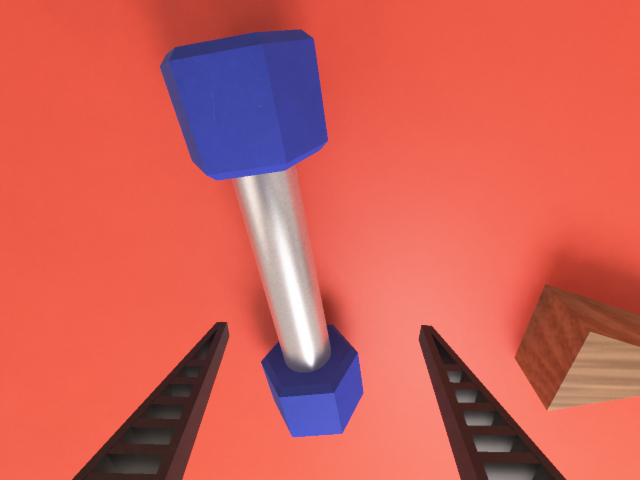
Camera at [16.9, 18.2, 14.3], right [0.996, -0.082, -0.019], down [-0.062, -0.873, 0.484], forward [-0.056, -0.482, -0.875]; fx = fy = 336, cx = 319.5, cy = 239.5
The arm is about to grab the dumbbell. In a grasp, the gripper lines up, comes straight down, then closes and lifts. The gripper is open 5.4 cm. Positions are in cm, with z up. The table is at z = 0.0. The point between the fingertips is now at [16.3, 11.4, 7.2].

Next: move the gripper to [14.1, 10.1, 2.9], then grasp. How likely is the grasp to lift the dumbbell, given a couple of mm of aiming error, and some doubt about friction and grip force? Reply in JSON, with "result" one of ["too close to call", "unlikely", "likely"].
{"result": "unlikely"}
